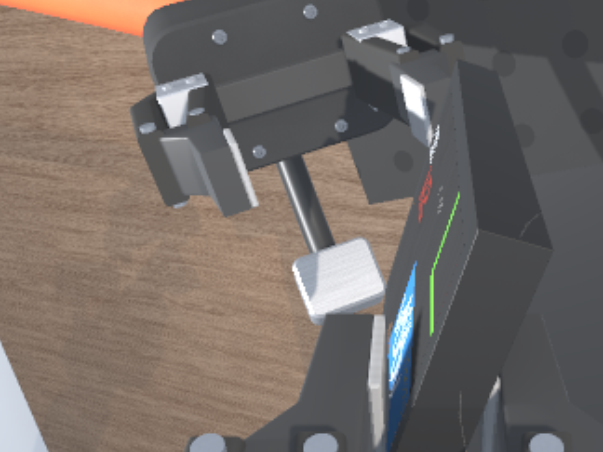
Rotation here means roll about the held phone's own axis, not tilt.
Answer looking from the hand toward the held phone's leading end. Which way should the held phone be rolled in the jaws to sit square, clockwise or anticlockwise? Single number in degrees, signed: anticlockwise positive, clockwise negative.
17
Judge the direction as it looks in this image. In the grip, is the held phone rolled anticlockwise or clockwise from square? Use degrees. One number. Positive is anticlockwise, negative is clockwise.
-17
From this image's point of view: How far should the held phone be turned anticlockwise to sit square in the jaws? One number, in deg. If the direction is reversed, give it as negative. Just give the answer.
17
